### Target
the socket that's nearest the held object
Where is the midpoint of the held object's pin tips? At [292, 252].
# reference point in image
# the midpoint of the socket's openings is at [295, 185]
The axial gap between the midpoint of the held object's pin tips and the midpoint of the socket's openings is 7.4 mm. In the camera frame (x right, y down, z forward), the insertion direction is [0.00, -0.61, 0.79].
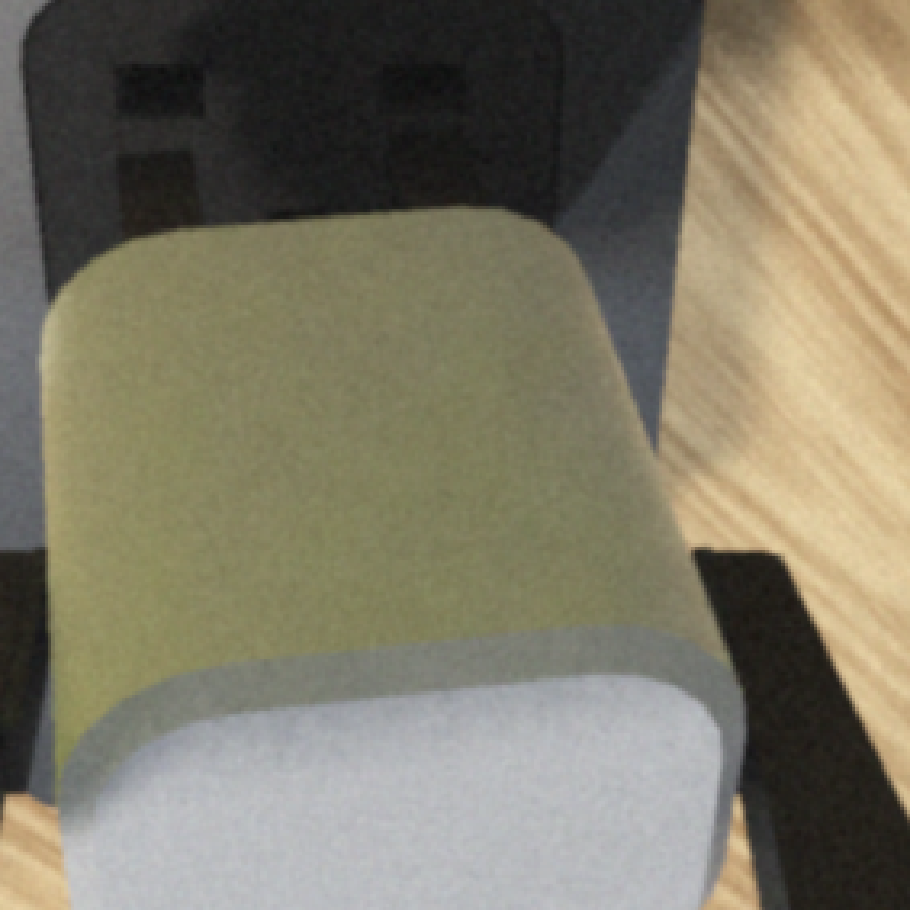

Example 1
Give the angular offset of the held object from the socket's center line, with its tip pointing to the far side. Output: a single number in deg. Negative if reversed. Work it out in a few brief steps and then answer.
If it were straight, the held object would be seen about 36° from end-on
It's seen about 36° from end-on
Its rear end leans 36 - 36 = 0°
Final answer: 0
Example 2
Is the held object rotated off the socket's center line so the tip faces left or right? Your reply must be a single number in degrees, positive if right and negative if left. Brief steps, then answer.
Tip at [292, 252]
50 mm back along its center line: [378, 691]
If it were straight, that would be at [270, 699]
The difference has a component of 107.1 px right
At about 15.06 px/mm, that's 107.1 / 15.06 = 7.1 mm
Its rear end leans asin(7.1 / 50) = 8° that way, so its tip points left
Final answer: -8
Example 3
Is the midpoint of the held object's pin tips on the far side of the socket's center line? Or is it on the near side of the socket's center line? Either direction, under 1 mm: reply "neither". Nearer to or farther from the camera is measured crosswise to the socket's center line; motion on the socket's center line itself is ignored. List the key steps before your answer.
Tip at [292, 252], socket at [295, 185]
Gap along the axis ≈ 7.4 mm
Pushed straight in, it lands at [295, 202]
Its miss has a component of 17.3 px to the far side
Scale that way ≈ 9.45 px/mm
Offset = 17.3 / 9.45 = 1.8 mm
Final answer: Far side
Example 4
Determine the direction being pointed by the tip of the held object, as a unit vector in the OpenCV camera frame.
[-0.14, -0.60, 0.79]
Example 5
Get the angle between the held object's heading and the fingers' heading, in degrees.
9
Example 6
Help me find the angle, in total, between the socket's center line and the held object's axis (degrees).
8
